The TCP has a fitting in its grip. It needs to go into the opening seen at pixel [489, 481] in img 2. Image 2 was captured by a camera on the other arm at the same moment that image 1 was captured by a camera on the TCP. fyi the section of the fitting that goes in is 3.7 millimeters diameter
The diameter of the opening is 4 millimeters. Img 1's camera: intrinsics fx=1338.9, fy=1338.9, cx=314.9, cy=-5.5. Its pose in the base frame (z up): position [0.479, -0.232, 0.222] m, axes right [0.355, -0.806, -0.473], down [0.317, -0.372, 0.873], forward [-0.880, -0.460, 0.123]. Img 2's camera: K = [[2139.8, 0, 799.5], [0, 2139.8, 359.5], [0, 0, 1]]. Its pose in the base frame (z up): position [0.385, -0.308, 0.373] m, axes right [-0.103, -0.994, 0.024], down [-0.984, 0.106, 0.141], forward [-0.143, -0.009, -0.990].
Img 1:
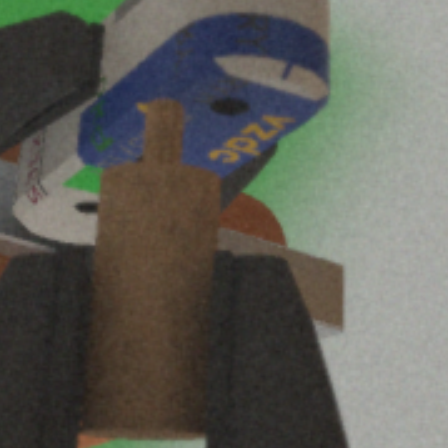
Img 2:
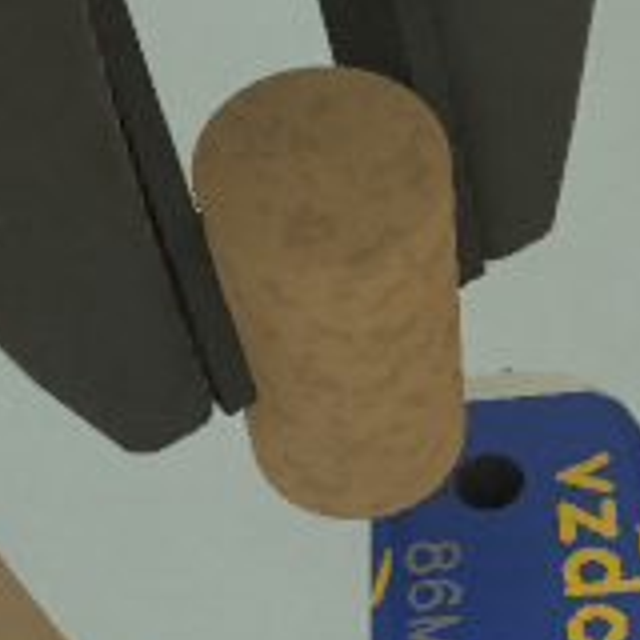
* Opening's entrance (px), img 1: (230, 107)
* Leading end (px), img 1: (165, 103)
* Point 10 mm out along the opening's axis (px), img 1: (226, 201)
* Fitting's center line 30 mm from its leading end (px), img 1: (145, 428)
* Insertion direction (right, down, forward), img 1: [0.00, -0.86, 0.52]
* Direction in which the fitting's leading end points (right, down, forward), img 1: [0.02, -0.92, 0.39]
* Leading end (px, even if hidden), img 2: (367, 491)
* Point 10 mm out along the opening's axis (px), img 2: (472, 373)
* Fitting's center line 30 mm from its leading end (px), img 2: (323, 172)
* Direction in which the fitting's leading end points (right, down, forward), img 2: [-0.10, 0.53, 0.84]
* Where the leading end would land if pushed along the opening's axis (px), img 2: (370, 503)
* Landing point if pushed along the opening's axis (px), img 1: (166, 92)
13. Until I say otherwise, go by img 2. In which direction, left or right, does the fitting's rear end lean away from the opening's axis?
Right
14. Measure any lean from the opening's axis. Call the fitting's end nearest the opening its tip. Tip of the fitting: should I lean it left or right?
Right.
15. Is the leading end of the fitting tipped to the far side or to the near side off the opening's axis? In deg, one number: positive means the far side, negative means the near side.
8
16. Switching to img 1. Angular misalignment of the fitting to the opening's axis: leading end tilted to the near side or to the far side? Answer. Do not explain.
Near side
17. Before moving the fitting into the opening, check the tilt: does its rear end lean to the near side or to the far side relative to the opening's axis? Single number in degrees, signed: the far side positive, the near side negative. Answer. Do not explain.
8
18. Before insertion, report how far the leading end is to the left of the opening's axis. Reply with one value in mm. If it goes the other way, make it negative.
6.3
